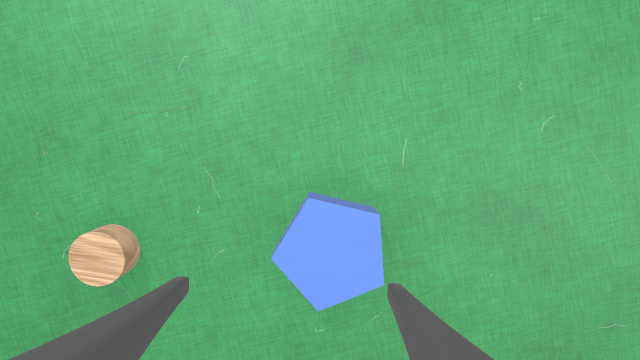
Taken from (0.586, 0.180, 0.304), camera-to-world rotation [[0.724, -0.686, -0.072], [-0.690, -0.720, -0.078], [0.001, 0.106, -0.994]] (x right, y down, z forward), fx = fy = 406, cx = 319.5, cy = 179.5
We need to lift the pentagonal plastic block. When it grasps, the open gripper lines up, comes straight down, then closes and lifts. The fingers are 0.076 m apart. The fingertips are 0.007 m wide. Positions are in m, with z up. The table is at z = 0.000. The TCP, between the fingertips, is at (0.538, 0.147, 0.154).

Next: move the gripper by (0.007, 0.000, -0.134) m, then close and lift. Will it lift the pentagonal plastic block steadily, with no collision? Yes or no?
No

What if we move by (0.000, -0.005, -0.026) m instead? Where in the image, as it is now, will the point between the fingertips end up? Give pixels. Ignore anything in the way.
(300, 273)

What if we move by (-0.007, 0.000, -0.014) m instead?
(278, 286)

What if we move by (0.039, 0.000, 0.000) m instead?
(362, 218)

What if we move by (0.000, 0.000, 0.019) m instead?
(284, 308)
